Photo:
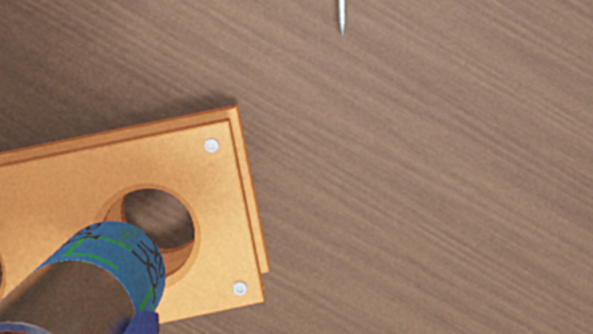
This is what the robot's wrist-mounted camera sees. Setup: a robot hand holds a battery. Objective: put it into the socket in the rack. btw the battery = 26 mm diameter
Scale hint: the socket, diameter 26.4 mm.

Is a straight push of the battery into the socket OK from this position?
No. Tilt the battery's rear end 4 degrees toward the bottom of the picture, pivoting on its tip. Move the battery 3.4 mm toward the bottom of the picture. Then guide it straight in.
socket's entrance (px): (146, 237)
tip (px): (109, 277)
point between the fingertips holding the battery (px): (67, 332)
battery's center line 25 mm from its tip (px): (68, 330)
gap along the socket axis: 30.7 mm
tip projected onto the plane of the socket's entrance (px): (145, 225)
